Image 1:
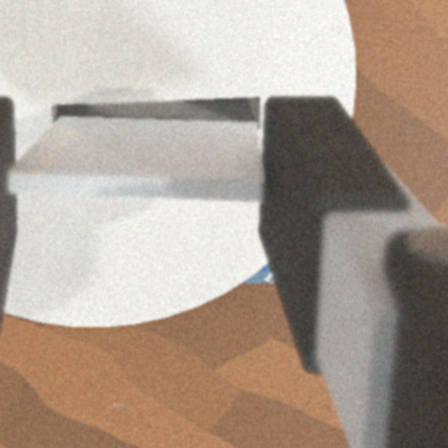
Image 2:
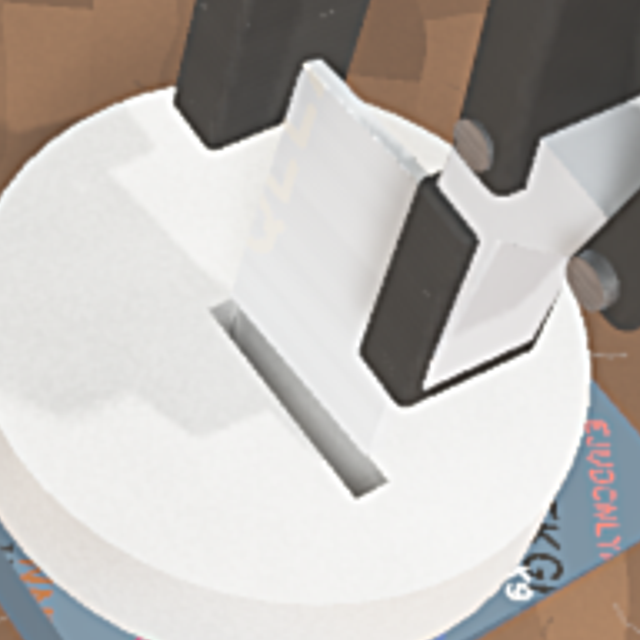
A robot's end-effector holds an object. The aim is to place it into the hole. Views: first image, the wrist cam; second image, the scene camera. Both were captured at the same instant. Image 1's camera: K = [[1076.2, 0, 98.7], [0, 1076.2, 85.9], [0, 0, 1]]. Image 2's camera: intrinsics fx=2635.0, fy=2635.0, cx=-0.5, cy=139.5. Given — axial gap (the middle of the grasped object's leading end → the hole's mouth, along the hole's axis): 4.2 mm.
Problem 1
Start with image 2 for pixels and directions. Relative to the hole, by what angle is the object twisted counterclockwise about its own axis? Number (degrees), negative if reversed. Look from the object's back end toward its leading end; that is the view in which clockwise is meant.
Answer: -2
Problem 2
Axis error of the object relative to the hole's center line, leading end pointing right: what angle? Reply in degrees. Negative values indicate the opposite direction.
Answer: 0
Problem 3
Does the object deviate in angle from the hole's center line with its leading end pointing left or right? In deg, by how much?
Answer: 0°
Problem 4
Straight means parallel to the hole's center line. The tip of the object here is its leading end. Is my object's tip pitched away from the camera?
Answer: No.
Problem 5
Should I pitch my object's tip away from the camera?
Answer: Yes.
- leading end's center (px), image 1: [157, 127]
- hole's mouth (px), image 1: [156, 117]
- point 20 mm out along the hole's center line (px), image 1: [165, 175]
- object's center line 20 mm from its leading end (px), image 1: [144, 161]
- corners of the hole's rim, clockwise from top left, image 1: [50, 104], [260, 96], [260, 129], [52, 137]
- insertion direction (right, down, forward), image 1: [0.00, -0.29, 0.96]
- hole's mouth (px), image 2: [296, 394]
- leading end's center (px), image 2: [304, 372]
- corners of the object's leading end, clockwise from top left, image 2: [229, 296], [245, 291], [382, 451], [365, 457]
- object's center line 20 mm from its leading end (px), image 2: [353, 229]
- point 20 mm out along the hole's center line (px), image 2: [334, 282]
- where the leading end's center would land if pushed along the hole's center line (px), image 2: [296, 394]
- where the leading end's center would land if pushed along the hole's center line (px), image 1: [156, 117]
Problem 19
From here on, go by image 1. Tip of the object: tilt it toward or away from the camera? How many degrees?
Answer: Toward, 10°
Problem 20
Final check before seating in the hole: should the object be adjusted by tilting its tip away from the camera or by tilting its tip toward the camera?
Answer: It should be adjusted by tilting its tip 10° toward the camera.
